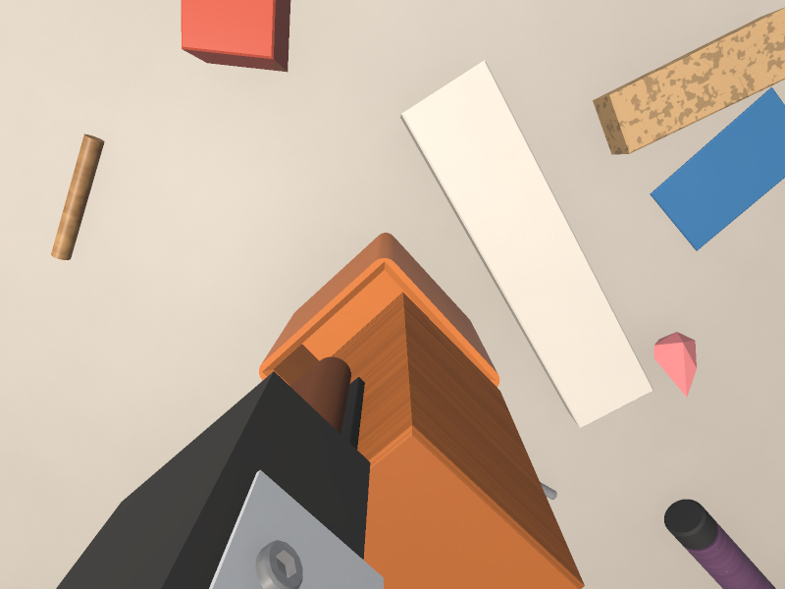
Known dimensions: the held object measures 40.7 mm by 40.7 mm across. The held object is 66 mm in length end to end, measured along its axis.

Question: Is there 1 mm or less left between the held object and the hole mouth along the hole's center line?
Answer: No
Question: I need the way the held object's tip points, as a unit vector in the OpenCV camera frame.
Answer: [0.00, -0.30, 0.95]
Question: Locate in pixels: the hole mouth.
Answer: [379, 376]
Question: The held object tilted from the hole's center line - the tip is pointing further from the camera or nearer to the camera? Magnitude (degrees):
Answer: 2° nearer
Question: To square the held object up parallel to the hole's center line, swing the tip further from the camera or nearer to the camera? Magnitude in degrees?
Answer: 2° further
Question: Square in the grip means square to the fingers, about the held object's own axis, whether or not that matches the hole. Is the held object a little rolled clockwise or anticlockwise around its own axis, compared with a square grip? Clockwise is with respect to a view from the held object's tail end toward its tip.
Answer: Anticlockwise
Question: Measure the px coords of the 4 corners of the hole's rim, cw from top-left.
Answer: [271, 372], [384, 271], [487, 380], [375, 470]
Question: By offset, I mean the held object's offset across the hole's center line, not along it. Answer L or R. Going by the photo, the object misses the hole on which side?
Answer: R
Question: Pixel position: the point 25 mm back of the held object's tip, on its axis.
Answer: [401, 437]
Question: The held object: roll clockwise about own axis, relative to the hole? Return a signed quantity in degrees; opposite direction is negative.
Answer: -1
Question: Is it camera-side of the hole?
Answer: No.
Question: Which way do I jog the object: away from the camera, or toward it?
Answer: toward
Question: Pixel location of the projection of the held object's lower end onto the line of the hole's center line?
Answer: [379, 383]
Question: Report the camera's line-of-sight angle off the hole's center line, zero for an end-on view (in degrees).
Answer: 25
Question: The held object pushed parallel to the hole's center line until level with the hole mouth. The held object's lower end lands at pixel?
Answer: [399, 379]
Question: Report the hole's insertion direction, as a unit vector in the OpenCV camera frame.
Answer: [0.00, -0.26, 0.97]
